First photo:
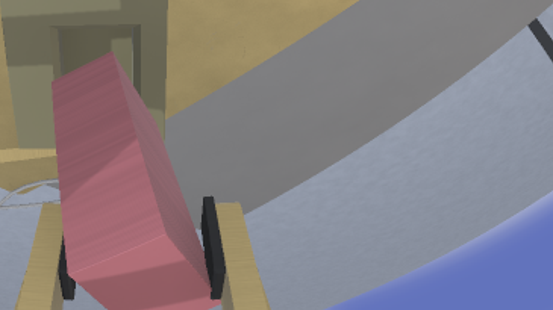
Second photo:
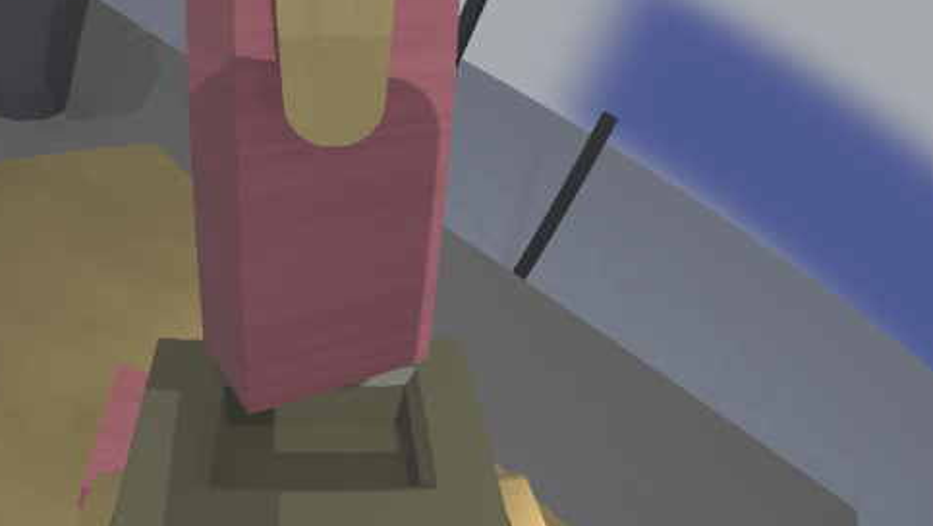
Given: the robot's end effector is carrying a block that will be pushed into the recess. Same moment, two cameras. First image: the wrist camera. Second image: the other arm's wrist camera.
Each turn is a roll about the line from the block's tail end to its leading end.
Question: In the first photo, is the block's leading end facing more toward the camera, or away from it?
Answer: Away

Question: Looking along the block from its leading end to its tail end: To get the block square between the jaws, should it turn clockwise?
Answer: No

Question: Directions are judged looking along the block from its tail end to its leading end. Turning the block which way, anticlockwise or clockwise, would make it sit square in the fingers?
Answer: Clockwise

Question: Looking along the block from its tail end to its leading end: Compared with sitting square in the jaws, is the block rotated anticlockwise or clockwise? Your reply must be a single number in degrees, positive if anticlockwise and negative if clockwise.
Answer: 25.7

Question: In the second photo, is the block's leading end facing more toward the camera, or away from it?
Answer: Away

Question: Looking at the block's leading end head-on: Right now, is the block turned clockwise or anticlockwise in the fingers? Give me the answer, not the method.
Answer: Clockwise
